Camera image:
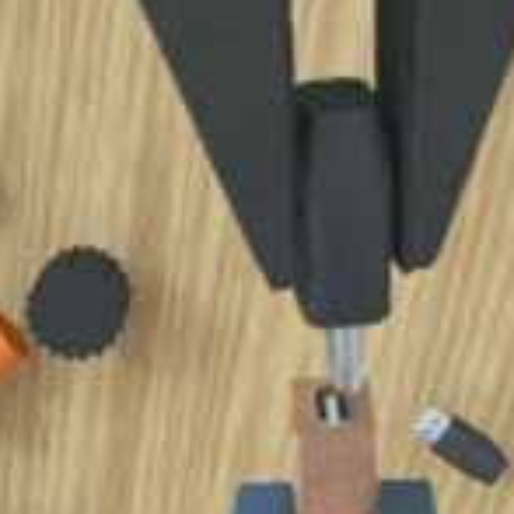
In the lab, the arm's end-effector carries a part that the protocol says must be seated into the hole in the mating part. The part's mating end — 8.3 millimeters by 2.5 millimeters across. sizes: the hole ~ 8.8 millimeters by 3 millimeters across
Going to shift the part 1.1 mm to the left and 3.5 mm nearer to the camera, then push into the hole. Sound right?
Not yet. Tilt the part's tail end 8.0° further from the camera, pivoting on its tip. Roll it 6.6° clockwise, as seen from its tail end. Then make that move, and push it straight in.

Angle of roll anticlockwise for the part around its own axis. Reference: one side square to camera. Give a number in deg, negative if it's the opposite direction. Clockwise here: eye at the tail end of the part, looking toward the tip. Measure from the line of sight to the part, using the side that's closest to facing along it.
8.6

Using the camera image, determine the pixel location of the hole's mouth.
(331, 403)

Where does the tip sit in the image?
(343, 372)

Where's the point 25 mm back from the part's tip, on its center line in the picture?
(335, 98)

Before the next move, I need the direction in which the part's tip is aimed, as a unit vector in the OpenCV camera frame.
[0.04, 0.80, 0.60]

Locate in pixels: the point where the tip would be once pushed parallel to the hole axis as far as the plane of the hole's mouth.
(343, 388)
